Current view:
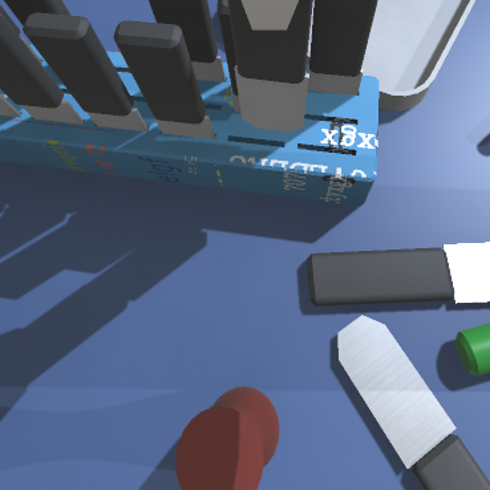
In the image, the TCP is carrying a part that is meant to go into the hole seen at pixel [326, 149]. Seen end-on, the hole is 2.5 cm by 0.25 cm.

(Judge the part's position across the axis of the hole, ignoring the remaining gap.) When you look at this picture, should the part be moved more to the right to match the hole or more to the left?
right
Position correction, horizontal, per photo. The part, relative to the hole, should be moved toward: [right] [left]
Right
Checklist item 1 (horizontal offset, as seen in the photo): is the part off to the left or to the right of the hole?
Left
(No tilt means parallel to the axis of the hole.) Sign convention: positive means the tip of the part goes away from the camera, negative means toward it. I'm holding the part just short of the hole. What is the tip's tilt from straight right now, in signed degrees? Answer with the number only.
2
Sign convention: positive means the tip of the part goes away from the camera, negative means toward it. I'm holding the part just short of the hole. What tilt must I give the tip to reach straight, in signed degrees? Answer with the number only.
-2
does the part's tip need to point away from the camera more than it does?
no
